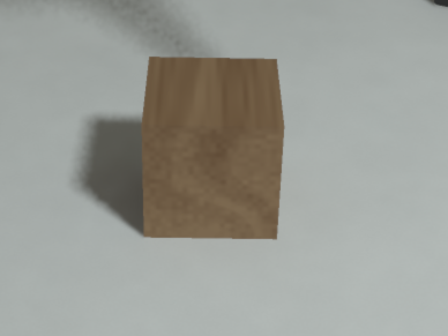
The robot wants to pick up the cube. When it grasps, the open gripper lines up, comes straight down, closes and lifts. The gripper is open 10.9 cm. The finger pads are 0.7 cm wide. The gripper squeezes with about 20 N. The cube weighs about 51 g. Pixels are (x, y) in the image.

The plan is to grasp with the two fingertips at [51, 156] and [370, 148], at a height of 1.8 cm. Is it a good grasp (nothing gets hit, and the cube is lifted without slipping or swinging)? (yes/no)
yes
